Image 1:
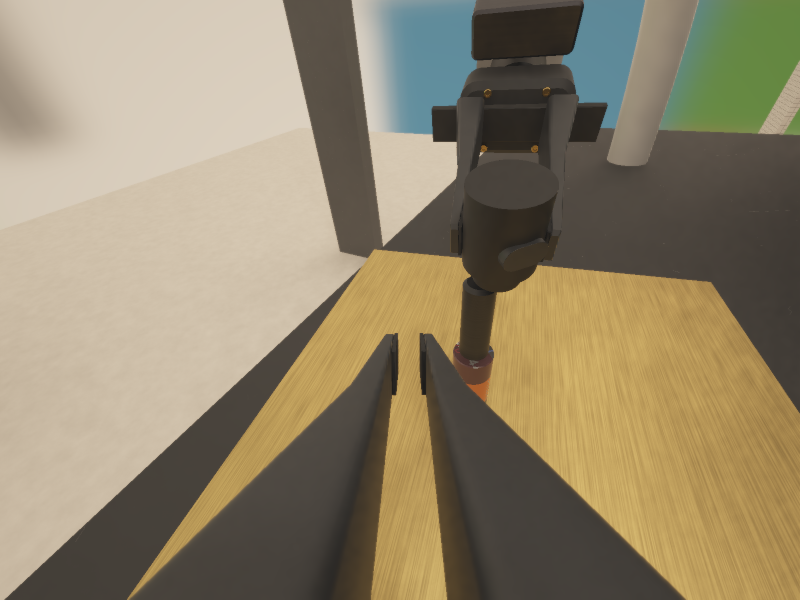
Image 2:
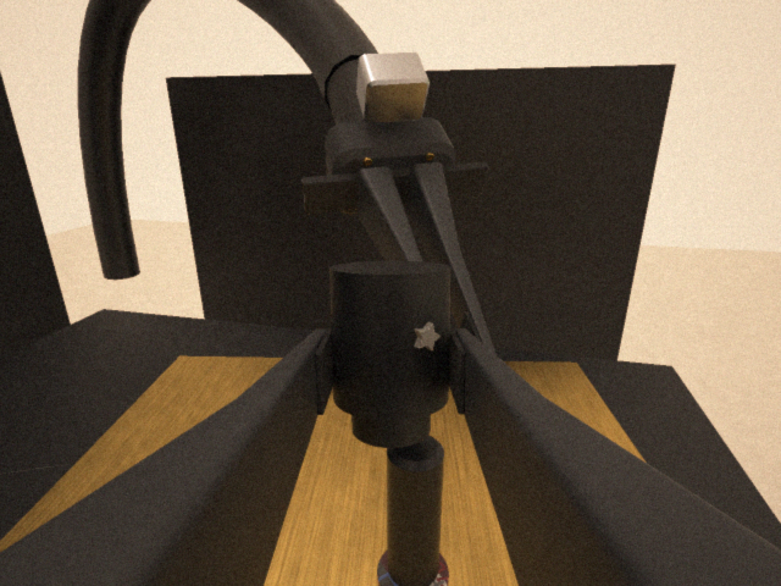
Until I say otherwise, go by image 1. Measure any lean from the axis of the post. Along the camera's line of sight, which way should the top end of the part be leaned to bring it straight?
Away from the camera

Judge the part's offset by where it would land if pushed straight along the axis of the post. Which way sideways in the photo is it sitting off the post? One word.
right

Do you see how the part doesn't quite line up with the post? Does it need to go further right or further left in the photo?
It needs to go further left.
